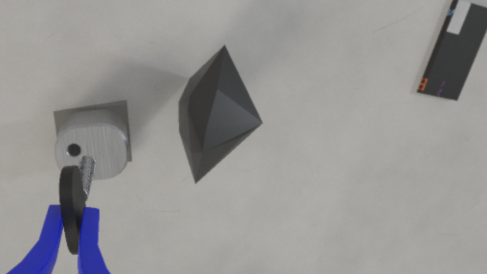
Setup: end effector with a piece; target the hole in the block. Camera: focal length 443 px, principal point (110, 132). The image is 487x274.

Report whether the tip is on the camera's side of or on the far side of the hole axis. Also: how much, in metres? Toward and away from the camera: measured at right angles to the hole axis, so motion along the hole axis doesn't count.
camera's side, 0.0198 m

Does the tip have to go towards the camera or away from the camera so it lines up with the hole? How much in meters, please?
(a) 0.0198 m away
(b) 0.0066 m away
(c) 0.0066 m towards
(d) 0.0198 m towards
a

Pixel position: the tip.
(87, 162)

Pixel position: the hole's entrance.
(74, 150)

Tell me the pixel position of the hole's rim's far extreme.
(73, 156)

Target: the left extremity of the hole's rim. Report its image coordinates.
(67, 149)

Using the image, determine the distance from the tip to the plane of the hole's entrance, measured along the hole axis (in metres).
0.0565 m

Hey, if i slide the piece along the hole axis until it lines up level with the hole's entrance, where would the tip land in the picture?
(94, 109)
